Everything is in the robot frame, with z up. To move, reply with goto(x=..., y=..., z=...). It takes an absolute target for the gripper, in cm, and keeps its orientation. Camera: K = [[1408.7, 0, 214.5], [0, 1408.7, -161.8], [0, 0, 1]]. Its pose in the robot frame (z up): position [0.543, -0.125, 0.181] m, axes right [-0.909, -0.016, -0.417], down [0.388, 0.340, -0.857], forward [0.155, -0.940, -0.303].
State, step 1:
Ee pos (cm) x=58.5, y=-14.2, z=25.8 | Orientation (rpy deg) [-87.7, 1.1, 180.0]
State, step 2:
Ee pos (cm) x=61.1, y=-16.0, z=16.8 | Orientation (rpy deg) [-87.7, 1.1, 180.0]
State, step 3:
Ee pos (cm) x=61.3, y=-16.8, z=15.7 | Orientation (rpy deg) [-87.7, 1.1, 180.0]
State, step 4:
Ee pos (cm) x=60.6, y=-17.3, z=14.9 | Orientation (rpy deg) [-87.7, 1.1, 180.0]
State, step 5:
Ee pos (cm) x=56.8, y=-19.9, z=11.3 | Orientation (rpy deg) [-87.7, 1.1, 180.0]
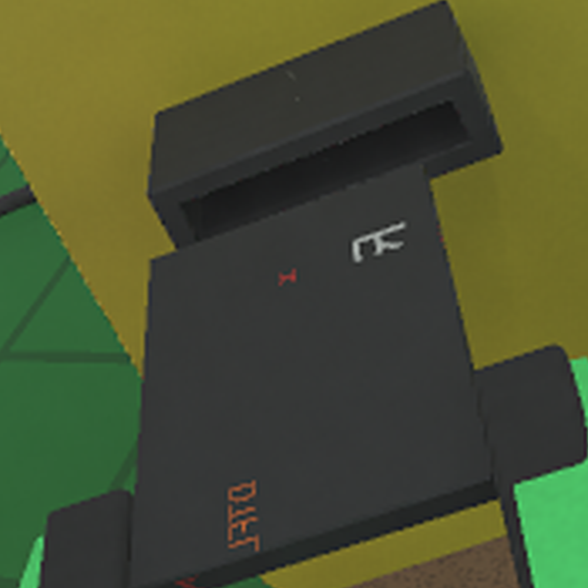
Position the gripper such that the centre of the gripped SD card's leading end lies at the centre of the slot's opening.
goto(x=56.6, y=-20.9, z=10.9)
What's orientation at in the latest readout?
[-87.7, 1.1, 180.0]
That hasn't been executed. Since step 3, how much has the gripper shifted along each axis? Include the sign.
x=-4.5, y=-3.1, z=-4.4
